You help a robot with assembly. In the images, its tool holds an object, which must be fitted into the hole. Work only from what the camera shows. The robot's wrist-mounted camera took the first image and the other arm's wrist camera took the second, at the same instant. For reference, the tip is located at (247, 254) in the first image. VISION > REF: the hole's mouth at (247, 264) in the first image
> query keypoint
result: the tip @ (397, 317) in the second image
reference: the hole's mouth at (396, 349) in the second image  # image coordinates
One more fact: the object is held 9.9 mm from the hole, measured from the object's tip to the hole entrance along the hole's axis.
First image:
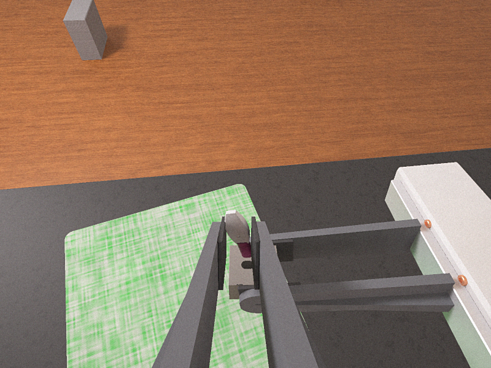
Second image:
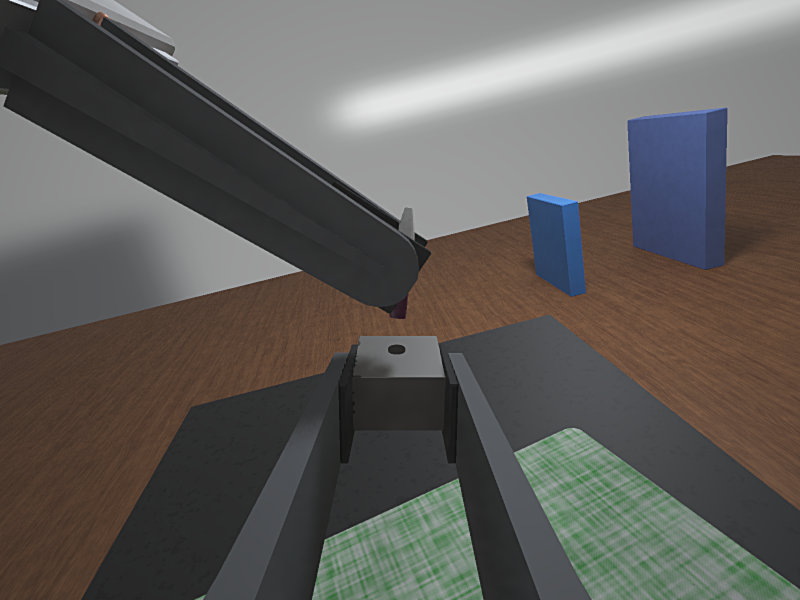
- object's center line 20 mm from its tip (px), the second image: (404, 247)
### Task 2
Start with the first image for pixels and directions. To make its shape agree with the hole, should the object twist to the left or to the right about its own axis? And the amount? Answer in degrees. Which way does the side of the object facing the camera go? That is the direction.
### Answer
8 deg right
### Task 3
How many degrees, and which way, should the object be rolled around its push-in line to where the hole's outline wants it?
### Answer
8° counterclockwise.
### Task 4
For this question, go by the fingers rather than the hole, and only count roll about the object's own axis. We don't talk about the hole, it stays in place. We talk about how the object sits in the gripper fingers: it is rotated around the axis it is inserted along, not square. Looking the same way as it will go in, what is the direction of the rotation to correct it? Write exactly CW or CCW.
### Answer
CCW
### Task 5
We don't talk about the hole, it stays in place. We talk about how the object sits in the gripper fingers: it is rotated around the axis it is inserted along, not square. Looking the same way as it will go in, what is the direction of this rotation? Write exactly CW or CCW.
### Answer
CW
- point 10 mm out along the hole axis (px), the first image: (247, 254)
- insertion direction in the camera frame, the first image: [-0.02, 0.73, 0.68]
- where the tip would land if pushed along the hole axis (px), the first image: (247, 264)
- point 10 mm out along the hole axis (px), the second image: (396, 317)
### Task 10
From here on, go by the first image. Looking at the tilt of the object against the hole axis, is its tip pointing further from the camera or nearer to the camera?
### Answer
nearer
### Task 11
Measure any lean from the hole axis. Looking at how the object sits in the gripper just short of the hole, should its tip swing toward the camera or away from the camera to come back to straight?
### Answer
Its tip should swing 5° away from the camera.
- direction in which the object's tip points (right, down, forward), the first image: [0.26, 0.77, 0.59]
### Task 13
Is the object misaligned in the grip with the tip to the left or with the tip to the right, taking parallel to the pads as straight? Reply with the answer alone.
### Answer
right
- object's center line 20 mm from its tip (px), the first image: (237, 228)
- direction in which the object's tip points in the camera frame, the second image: [-0.11, 0.99, 0.05]
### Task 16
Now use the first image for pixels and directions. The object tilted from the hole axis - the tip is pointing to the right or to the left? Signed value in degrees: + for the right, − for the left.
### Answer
16
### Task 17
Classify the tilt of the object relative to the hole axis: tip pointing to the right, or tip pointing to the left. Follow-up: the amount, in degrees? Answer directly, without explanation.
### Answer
16 deg right
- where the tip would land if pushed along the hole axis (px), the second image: (397, 349)
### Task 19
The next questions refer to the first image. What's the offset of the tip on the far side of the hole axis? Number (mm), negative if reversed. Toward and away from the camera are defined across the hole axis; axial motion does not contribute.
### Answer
0.2
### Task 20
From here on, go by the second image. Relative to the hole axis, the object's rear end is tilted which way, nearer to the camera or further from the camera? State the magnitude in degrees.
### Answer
16 deg further
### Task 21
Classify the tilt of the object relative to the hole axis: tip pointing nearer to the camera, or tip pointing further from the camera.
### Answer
nearer
